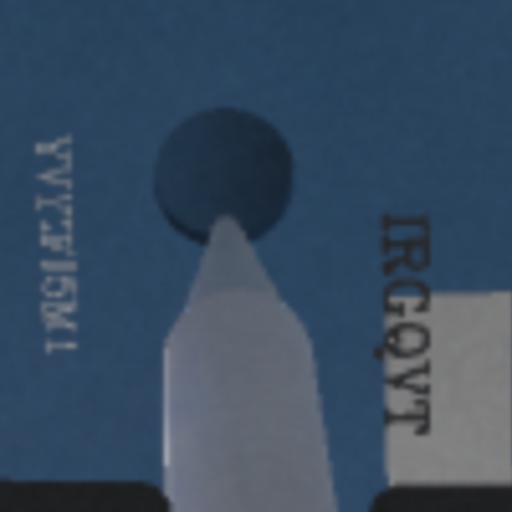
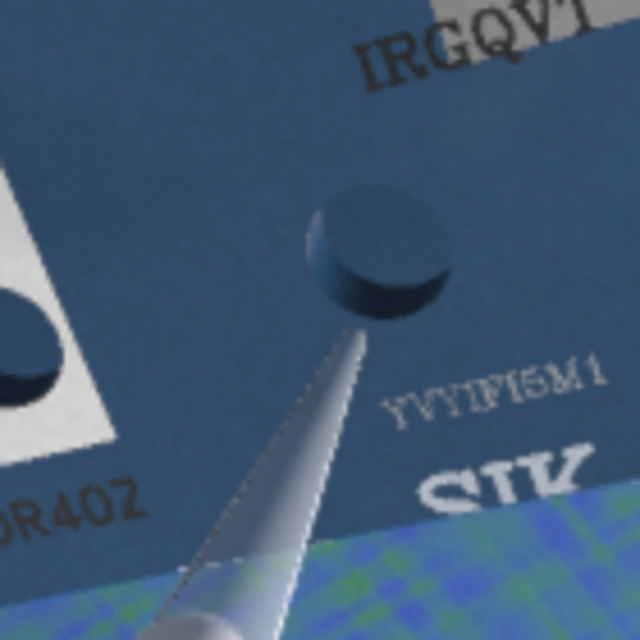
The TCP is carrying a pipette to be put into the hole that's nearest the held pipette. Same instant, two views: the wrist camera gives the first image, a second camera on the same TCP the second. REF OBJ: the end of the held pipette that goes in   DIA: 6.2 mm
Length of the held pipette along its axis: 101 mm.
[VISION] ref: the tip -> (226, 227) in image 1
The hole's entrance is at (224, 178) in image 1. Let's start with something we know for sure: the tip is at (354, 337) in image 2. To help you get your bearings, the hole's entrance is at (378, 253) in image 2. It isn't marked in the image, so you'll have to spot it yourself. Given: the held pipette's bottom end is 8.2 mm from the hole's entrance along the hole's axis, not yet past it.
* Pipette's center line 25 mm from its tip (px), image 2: (217, 631)
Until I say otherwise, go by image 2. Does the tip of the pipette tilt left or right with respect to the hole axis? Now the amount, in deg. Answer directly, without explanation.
0 degrees
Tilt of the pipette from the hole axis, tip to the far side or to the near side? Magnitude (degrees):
0 degrees
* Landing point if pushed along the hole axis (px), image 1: (223, 194)
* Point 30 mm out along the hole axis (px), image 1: (235, 308)
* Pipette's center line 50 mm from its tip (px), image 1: (248, 490)
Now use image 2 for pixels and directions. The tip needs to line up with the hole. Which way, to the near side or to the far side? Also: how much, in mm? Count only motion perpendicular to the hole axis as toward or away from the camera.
Far side, 0.5 mm
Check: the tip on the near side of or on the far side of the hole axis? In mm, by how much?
Near side, 0.5 mm
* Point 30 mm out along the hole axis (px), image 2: (218, 593)
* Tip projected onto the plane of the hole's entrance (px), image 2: (394, 250)
